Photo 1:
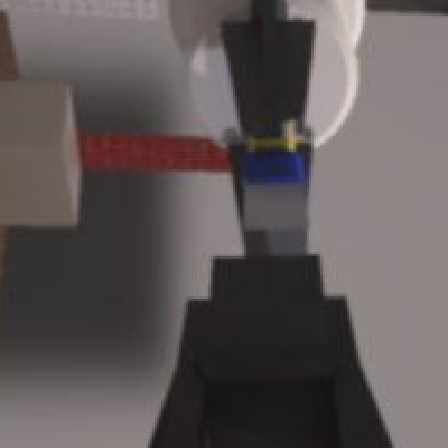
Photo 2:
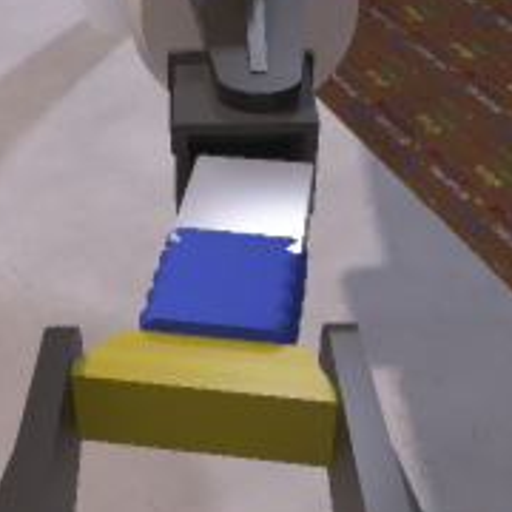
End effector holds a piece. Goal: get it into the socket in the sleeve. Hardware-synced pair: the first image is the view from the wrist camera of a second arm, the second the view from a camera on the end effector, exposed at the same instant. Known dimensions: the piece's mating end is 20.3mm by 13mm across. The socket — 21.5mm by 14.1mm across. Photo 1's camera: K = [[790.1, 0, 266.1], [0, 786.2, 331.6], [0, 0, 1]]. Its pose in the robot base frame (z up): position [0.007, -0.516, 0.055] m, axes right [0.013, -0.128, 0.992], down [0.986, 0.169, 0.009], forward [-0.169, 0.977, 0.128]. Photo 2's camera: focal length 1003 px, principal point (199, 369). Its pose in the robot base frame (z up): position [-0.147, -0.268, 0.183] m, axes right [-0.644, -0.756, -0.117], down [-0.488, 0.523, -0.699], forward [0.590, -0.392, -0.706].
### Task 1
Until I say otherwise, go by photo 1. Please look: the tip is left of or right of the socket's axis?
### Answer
right

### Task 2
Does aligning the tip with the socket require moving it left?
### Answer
yes

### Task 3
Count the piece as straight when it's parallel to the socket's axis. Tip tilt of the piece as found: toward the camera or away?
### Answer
As found, the tip is tilted 10.1° toward the camera.

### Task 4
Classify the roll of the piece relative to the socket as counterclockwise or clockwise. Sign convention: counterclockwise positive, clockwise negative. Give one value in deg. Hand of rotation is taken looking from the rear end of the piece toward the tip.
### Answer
0.0

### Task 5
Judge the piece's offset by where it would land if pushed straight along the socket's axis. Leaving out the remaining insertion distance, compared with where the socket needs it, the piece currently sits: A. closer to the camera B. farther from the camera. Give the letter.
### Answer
A

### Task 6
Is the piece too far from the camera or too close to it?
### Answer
Too close to the camera, by 1.2 mm.

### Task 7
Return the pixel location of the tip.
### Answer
(277, 273)

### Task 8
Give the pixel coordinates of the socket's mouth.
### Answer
(267, 312)

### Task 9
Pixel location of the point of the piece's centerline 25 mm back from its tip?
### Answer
(274, 225)

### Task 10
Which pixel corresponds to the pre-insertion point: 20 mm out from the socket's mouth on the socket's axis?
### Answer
(265, 252)

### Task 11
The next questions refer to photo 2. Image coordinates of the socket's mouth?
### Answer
(245, 170)

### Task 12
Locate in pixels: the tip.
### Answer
(255, 190)

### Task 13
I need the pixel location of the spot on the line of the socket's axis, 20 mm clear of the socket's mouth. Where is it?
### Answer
(250, 228)

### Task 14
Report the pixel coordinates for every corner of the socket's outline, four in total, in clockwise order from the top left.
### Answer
(188, 137), (304, 135), (300, 202), (189, 204)

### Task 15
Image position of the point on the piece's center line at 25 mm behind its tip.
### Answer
(235, 270)

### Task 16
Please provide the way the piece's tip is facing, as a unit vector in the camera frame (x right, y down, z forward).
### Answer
[0.17, -0.65, 0.74]

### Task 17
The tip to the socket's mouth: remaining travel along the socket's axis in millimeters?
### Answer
10.9 mm

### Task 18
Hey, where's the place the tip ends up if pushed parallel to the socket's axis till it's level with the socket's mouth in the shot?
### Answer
(252, 160)

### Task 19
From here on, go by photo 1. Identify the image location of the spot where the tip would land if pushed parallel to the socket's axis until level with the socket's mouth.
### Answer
(278, 307)
